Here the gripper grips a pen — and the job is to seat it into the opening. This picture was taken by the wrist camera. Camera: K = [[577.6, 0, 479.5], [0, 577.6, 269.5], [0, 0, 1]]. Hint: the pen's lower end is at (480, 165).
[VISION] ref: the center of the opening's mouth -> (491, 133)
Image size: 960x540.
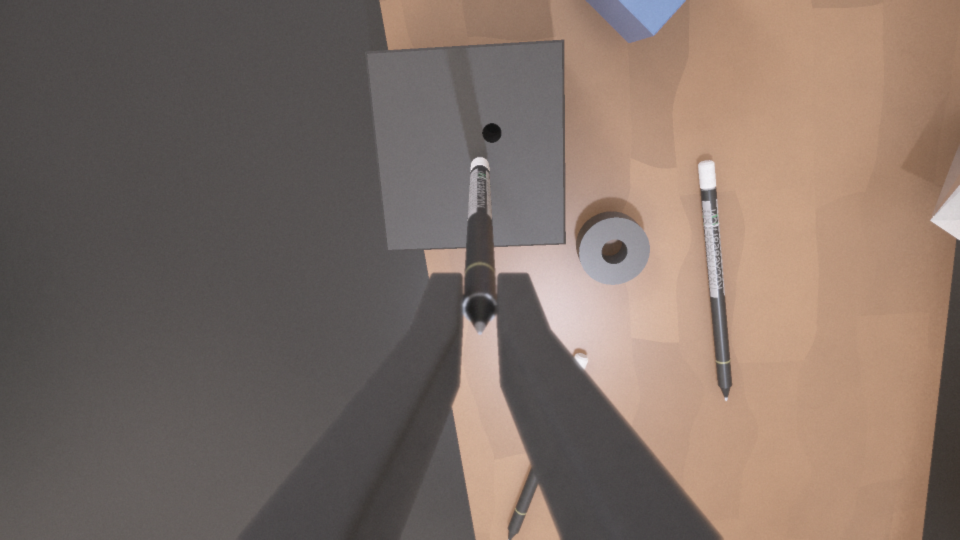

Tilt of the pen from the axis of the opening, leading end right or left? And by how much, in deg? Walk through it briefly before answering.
Leading end at (480, 165)
50 mm back along its center line: (480, 204)
If it were straight, that would be at (473, 188)
The difference has a component of 6.9 px right
At about 3.21 px/mm, that's 6.9 / 3.21 = 2.1 mm
Its tail end leans asin(2.1 / 50) = 2° that way, so its leading end points left
So: 2 degrees left
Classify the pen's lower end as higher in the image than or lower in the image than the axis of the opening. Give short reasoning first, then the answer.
Leading end at (480, 165), opening at (491, 133)
Gap along the axis ≈ 5.2 mm
Pushed straight in, it lands at (480, 163)
Its miss has a component of 31.0 px down in the image
Scale that way ≈ 2.56 px/mm
Offset = 31.0 / 2.56 = 12.1 mm
So: Lower
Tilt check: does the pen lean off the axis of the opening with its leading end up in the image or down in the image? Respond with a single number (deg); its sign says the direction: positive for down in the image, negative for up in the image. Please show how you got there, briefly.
Leading end at (480, 165)
50 mm back along its center line: (480, 204)
If it were straight, that would be at (473, 188)
The difference has a component of 16.4 px down in the image
At about 3.18 px/mm, that's 16.4 / 3.18 = 5.2 mm
Its tail end leans asin(5.2 / 50) = 6° that way, so its leading end points up in the image
So: -6
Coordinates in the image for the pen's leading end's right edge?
(486, 165)
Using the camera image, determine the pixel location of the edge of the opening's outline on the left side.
(482, 133)
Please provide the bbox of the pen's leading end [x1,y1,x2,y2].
[473, 159, 486, 172]
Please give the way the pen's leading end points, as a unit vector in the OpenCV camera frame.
[0.00, -0.41, 0.91]
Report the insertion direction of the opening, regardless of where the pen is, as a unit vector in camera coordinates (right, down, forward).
[0.04, -0.31, 0.95]
